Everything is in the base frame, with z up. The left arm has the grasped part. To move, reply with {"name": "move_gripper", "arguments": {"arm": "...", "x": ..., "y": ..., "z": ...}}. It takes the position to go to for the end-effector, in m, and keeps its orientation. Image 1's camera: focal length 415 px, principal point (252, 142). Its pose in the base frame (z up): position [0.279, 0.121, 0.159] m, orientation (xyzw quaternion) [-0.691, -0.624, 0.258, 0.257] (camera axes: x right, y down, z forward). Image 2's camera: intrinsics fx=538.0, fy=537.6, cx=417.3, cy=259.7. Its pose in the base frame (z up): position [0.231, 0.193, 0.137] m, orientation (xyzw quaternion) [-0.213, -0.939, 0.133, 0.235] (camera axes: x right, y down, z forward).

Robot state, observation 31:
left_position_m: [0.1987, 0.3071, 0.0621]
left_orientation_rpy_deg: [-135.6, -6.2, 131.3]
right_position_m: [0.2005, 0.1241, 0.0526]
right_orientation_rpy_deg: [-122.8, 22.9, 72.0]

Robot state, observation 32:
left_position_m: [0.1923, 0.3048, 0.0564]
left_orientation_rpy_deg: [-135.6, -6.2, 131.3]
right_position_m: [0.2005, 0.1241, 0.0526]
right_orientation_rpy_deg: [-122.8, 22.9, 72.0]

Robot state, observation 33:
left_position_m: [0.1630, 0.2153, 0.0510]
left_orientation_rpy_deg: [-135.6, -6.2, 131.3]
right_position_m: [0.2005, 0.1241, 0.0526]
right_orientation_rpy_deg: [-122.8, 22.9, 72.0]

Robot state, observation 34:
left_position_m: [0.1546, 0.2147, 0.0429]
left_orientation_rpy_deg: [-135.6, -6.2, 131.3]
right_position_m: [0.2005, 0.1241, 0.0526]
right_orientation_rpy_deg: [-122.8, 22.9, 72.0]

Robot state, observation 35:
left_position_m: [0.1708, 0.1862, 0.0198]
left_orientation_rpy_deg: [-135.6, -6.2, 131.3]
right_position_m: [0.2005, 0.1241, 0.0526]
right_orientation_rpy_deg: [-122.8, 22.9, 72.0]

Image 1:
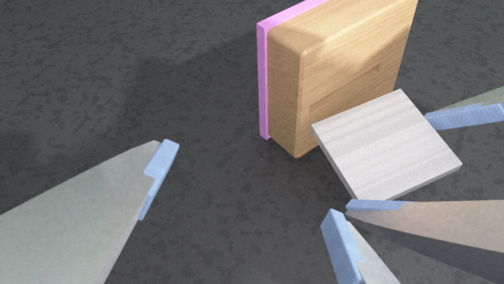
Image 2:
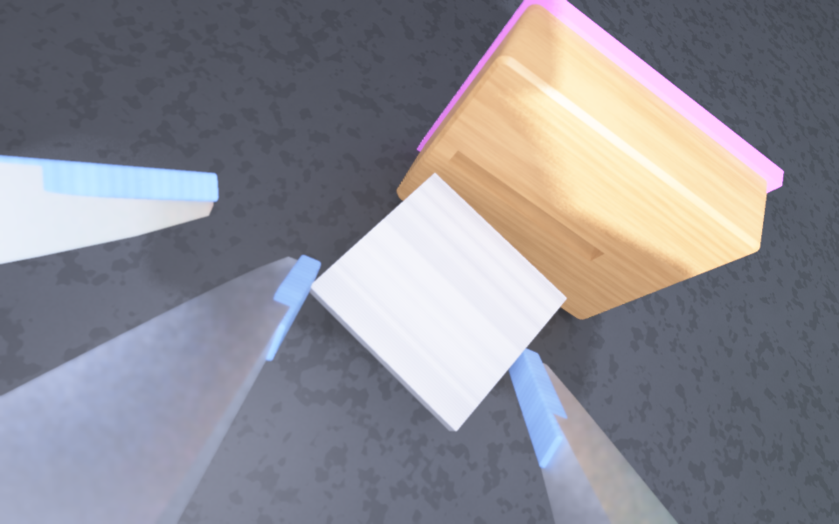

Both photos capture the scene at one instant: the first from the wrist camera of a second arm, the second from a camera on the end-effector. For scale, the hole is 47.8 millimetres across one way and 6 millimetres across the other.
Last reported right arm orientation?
[-122.8, 22.9, 72.0]
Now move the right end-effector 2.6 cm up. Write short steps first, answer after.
Now at [0.2005, 0.1241, 0.0526]
Move by [0.0000, 0.0000, 0.0260]
x: 0.2005 + 0.0000 = 0.2005
y: 0.1241 + 0.0000 = 0.1241
z: 0.0526 + 0.0260 = 0.0786
=> {"name": "move_gripper", "arguments": {"arm": "right", "x": 0.2005, "y": 0.1241, "z": 0.0786}}
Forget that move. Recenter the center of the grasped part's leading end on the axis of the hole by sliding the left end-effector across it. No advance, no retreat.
{"name": "move_gripper", "arguments": {"arm": "left", "x": 0.1696, "y": 0.1880, "z": 0.0257}}
